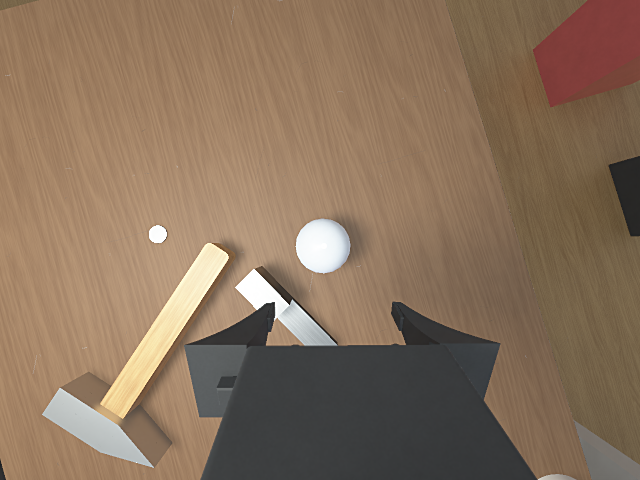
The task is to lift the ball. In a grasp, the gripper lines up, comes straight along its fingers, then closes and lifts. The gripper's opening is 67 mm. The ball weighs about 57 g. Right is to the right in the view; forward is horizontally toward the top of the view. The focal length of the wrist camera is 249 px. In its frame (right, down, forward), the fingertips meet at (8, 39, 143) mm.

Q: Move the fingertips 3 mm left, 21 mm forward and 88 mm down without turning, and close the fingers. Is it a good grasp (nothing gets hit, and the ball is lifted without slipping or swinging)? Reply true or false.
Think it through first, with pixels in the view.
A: Open fingertips: (287, 261) and (359, 261)
Their height above the table: 56 mm
Way in: clear.
Between the pads: nothing. They close 3 mm short of it.
Answer: false
